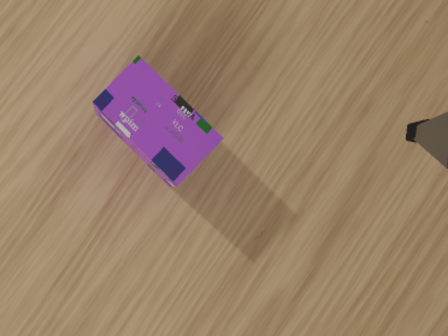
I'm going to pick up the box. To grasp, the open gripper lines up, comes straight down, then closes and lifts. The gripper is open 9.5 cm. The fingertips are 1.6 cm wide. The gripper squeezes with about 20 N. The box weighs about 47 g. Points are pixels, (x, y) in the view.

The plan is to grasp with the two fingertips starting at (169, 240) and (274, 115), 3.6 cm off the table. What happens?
The fingers miss it, and close on air.
